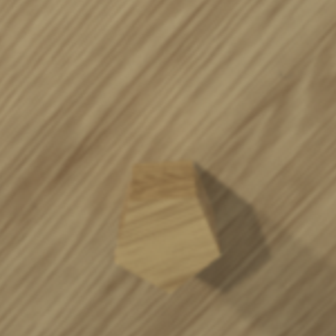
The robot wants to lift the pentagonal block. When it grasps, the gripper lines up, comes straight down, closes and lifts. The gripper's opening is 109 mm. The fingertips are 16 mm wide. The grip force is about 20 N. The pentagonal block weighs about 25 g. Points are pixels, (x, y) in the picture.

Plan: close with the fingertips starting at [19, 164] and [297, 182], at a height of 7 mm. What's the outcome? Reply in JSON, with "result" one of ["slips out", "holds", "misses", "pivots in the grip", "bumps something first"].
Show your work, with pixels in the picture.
Way in: clear.
The fingers overlap it by 38 mm from their tips.
Width at the pads: 29 mm
Once gripped, the pads press on it about 20° from head-on.
Weight: about 25 g
Center of mass: [165, 219], 13 mm horizontally from the middle of where it's gripped
The pads can hold that.
Answer: {"result": "holds"}
